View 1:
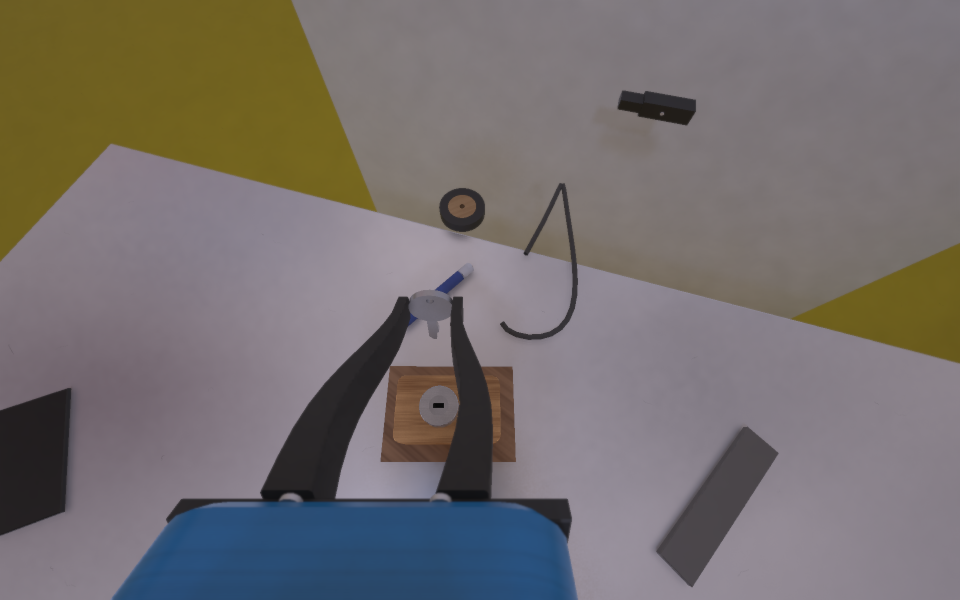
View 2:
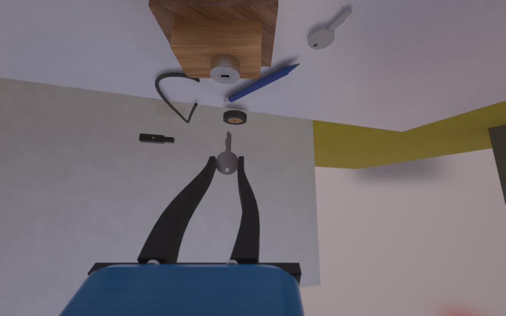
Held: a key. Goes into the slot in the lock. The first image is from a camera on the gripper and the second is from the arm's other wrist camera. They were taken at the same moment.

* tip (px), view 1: (435, 336)
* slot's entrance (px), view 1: (438, 405)
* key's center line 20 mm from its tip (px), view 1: (432, 317)
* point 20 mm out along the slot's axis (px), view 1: (435, 400)
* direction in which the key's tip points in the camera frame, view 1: [-0.03, 0.60, 0.80]
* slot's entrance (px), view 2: (225, 76)
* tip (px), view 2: (228, 131)
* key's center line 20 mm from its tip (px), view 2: (227, 151)
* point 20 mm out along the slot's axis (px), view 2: (224, 97)
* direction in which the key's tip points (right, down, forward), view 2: [0.03, -1.00, -0.04]
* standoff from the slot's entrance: 38.2 mm
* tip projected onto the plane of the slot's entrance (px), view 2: (229, 95)
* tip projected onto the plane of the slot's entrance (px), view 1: (441, 353)

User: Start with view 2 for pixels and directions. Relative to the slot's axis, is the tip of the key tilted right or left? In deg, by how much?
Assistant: 1° left

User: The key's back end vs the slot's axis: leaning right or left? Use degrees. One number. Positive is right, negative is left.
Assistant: 1

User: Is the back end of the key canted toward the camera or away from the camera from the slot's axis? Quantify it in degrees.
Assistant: 13° away

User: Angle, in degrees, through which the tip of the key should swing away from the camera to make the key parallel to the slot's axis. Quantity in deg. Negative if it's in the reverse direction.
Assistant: 13

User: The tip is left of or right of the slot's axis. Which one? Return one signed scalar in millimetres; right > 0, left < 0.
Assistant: 5.1

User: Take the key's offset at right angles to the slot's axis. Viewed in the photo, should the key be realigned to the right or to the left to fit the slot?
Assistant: Left

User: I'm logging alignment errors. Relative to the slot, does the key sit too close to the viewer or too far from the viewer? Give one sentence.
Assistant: It sits too far from the viewer.
